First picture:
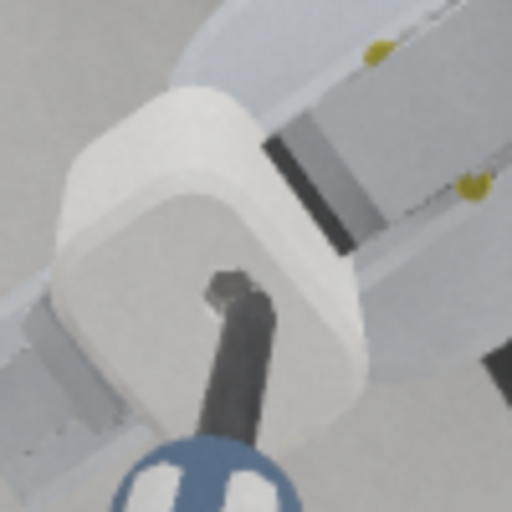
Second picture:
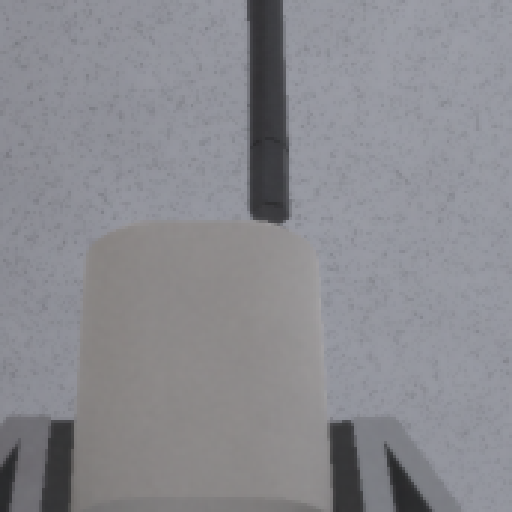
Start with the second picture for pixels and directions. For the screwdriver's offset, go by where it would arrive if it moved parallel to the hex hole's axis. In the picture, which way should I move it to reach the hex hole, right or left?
left
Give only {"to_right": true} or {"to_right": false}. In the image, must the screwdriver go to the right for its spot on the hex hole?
{"to_right": false}
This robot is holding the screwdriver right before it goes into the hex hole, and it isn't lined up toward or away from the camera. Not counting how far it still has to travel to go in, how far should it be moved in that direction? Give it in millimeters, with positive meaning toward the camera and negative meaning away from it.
+2 mm
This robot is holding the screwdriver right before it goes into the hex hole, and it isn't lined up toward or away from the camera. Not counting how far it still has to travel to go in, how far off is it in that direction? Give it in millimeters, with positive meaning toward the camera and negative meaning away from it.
-2 mm
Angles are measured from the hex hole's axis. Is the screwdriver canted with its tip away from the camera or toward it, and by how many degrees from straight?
Tip toward the camera, 9°
